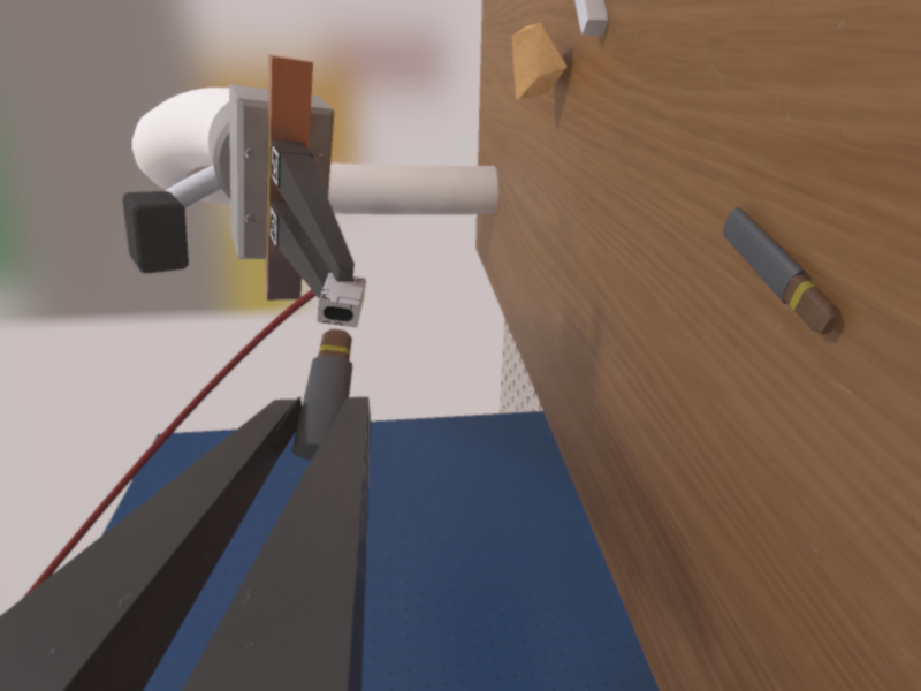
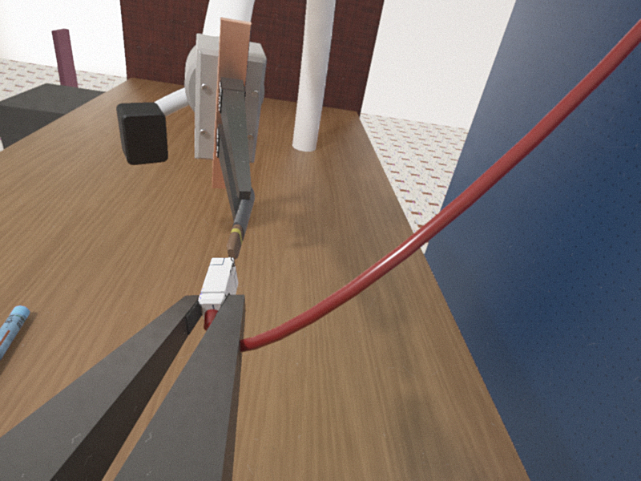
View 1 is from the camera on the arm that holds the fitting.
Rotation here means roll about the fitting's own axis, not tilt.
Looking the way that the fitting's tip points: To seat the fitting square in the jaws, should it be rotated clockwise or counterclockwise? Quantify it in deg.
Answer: 13.6° counterclockwise

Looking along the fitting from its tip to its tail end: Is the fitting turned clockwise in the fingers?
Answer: no

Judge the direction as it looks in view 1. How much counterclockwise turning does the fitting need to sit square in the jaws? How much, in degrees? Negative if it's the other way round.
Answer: +13.6

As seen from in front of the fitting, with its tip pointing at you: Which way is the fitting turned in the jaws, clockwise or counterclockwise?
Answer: counterclockwise
